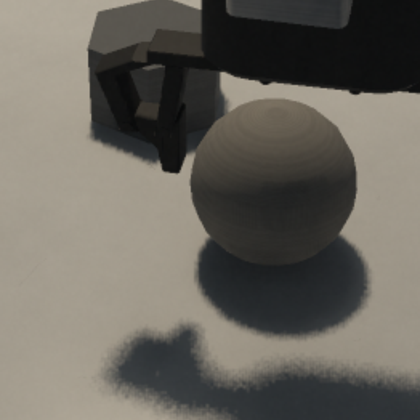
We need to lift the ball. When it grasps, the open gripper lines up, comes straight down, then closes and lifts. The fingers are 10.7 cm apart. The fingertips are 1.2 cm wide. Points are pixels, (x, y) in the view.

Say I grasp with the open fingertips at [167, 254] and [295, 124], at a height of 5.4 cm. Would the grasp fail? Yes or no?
Yes
